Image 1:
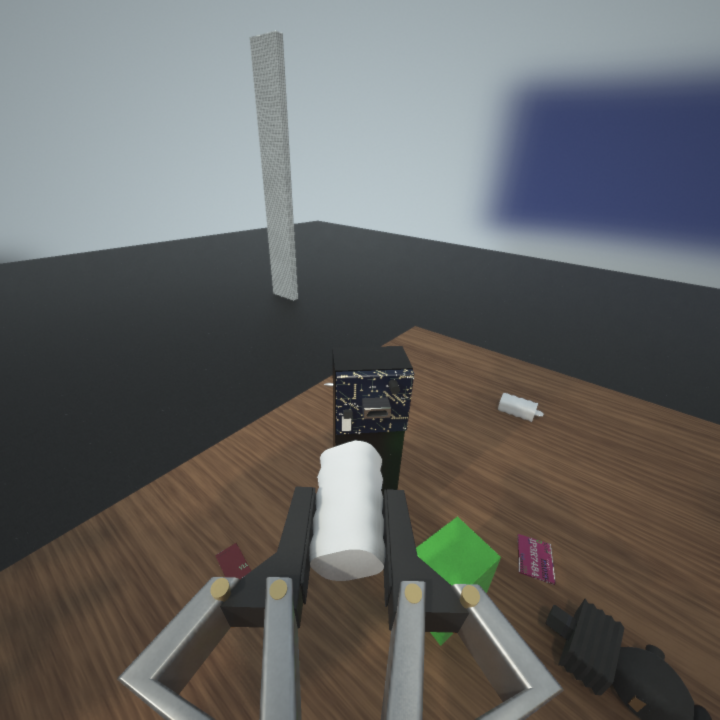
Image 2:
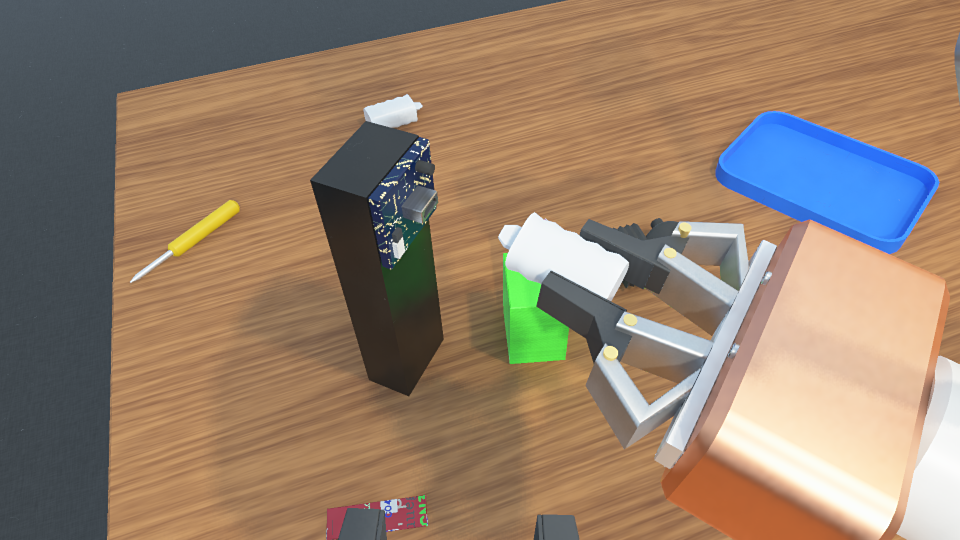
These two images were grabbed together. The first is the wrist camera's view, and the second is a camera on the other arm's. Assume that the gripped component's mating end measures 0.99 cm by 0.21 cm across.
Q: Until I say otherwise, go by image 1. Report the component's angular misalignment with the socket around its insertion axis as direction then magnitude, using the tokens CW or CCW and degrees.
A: CCW 29
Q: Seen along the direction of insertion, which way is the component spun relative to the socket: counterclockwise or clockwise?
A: It's spun counterclockwise.
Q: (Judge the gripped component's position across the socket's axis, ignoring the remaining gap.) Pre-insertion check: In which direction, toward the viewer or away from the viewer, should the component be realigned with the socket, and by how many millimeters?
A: Away from the viewer, 23.4 mm
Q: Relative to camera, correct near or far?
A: Far
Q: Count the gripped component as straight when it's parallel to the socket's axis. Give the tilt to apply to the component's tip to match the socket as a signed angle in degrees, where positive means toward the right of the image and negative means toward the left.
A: -8°
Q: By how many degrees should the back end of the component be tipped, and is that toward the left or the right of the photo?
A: 8°, toward the right.
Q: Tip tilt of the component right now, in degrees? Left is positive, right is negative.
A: -8°
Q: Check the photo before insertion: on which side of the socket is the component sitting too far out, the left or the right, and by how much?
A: The left, 14.7 mm
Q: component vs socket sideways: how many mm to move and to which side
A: 14.7 mm, right
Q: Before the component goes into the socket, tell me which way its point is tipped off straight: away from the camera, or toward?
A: Toward
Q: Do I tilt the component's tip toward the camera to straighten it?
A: No.
